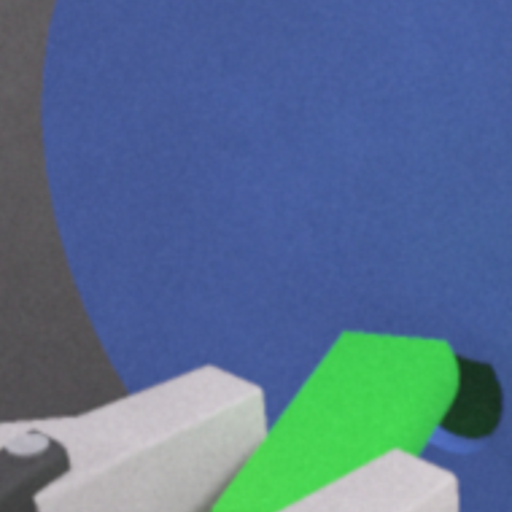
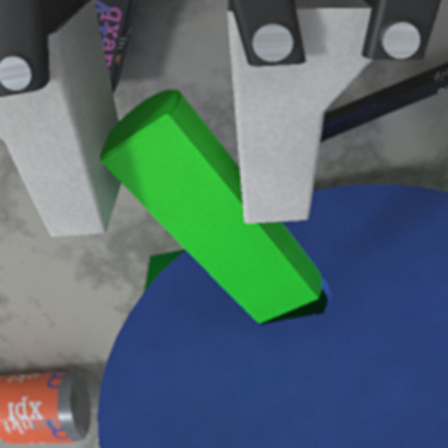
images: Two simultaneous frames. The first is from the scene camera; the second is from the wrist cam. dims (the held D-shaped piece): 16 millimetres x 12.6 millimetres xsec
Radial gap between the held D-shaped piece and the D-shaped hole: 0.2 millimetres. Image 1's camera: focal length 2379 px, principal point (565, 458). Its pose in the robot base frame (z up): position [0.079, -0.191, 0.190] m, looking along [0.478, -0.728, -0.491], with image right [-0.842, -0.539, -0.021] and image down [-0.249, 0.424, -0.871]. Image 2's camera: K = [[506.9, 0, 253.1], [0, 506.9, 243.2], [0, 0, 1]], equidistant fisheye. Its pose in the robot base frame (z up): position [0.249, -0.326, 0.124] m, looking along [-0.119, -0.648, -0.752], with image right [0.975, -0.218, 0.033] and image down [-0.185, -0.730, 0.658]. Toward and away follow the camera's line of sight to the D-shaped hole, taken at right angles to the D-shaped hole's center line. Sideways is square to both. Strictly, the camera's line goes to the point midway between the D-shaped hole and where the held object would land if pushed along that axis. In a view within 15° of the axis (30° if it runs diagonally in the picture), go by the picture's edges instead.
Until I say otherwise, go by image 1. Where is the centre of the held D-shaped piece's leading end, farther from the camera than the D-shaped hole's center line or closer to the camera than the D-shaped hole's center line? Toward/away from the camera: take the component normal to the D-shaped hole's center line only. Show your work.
Image 1: tip at (397, 367), D-shaped hole at (445, 389)
Image 2: tip at (287, 295), D-shaped hole at (290, 299)
Let g be the gap along the axis, d the offset away from image 1's camera, and s the offset downward in image 1
s ≈ -5.7 mm
In image 1 it looks 3.4 mm out along the axis: 0.7 g + 0.71 d + 0.01 s = 3.4
In image 2 it looks -0.5 mm across the axis (right is positive): 0.82 d - 0.57 s = -0.5
Solving: g = 9.6 mm, d = -4.6 mm
Final answer: closer
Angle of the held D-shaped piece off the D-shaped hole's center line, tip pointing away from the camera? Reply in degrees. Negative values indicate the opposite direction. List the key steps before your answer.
Tip at (397, 367)
30 mm back along its center line: (320, 481)
If it were straight, that would be at (244, 470)
The difference has a component of 45.0 px closer to the camera
At about 5.74 px/mm, that's 45.0 / 5.74 = 7.8 mm
Its rear end leans asin(7.8 / 30) = 15° that way, so its tip points farther from the camera
Final answer: +15
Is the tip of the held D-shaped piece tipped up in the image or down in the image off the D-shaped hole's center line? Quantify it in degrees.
up, 12°
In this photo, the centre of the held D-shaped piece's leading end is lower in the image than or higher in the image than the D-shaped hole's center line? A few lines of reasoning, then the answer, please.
Tip at (397, 367), D-shaped hole at (445, 389)
Gap along the axis ≈ 9.5 mm
Pushed straight in, it lands at (441, 338)
Its miss has a component of 44.3 px up in the image
Scale that way ≈ 7.8 px/mm
Offset = 44.3 / 7.8 = 5.7 mm
Final answer: higher
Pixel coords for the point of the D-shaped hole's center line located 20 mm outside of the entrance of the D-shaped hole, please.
(352, 454)
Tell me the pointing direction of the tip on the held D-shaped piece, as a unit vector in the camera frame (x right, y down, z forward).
[0.23, -0.47, 0.85]
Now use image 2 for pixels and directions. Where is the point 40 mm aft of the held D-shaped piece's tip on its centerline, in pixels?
(162, 152)
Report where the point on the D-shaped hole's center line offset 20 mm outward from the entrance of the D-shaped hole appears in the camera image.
(273, 233)
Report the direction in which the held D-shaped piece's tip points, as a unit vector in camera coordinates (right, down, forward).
[0.53, 0.62, 0.59]
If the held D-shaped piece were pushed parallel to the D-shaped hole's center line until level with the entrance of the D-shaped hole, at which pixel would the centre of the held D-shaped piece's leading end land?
(294, 324)
